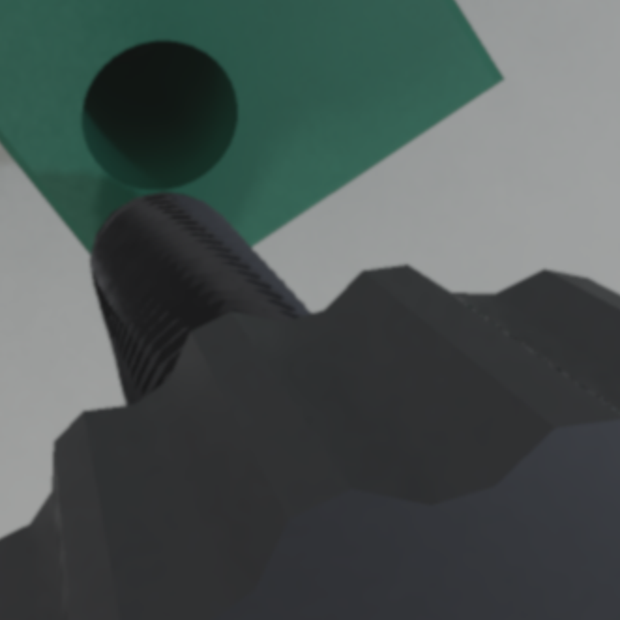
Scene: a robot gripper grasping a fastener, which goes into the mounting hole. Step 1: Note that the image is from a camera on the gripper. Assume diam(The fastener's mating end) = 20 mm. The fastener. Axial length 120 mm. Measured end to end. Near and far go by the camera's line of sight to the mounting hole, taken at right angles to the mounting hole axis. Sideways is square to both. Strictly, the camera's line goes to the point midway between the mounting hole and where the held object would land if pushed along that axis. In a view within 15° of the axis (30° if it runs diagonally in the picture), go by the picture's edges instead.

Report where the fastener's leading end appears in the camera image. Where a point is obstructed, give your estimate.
(163,262)

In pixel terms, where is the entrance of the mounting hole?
(159,117)

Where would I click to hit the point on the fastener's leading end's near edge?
(140,200)

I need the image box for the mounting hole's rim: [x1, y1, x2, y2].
[81, 40, 237, 190]

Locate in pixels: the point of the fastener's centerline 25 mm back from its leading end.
(192,314)

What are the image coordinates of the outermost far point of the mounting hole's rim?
(183,185)

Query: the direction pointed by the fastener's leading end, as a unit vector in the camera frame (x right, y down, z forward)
[0.00, -0.20, 0.98]

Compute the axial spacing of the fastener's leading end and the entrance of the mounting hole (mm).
12.4 mm

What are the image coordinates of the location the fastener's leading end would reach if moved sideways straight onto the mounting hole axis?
(171,145)

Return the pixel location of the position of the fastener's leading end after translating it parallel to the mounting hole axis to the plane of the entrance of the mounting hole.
(152,227)

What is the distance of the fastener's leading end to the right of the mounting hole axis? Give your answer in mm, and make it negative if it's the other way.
-5.9

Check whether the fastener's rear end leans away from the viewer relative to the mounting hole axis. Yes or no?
No

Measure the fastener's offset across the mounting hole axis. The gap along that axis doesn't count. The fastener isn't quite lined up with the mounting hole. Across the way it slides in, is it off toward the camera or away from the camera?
away

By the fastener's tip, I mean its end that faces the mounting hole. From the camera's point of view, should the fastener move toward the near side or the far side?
Toward the near side.
